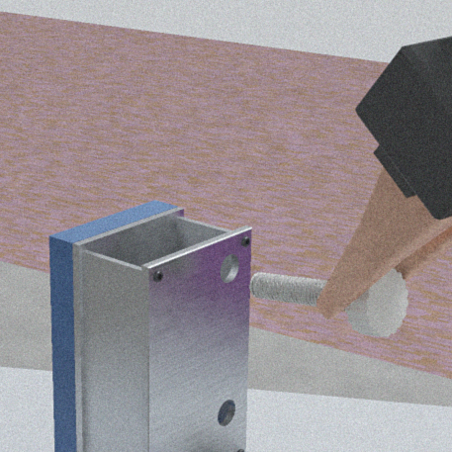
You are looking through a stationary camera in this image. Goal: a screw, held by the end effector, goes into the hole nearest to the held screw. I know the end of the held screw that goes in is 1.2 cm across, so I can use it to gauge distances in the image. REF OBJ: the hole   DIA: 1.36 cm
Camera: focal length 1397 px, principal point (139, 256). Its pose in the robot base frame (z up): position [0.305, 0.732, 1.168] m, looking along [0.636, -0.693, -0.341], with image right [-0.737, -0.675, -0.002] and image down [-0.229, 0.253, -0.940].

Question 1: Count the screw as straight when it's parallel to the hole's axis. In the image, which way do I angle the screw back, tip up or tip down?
Tip up
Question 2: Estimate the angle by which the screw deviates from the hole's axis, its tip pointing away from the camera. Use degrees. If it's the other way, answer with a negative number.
7
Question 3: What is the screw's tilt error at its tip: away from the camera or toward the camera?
The tip is off by 7° away from the camera.
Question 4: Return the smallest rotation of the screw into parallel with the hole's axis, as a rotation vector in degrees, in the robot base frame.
[0, -9, 3]
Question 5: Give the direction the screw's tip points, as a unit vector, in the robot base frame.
[0.99, -0.05, -0.16]
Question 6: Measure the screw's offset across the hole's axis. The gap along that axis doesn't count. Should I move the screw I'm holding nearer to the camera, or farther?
I should move it farther.
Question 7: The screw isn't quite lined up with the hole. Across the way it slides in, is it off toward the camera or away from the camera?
toward
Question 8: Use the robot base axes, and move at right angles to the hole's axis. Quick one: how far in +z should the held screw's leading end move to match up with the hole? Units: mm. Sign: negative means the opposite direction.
1.1
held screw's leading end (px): (257, 285)
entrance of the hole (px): (229, 268)
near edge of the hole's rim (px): (221, 265)
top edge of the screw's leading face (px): (260, 272)
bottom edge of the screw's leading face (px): (255, 297)
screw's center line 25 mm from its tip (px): (301, 290)
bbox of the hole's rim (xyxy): [220, 254, 238, 282]
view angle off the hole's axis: 54 deg
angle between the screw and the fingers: 43 deg
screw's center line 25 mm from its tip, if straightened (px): (303, 298)
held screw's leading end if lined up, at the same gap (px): (265, 279)
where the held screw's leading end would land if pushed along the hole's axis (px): (221, 273)
